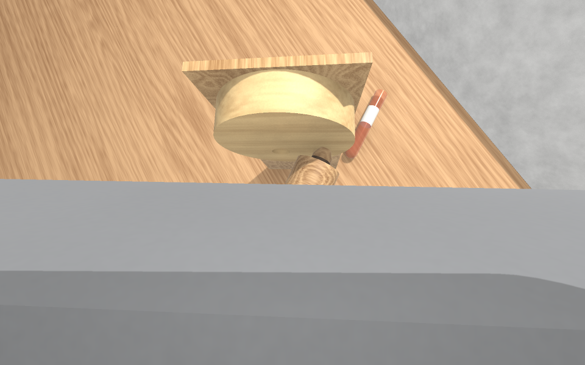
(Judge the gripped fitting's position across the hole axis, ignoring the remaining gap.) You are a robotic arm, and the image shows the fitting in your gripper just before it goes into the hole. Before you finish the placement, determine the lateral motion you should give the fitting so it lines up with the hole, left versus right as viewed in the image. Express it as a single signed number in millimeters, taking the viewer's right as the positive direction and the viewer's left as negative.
-29.5 mm
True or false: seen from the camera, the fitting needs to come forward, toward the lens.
False
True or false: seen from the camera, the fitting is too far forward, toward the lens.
True
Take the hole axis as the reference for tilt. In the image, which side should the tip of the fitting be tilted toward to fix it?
Left
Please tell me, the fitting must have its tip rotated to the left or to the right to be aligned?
To the left.
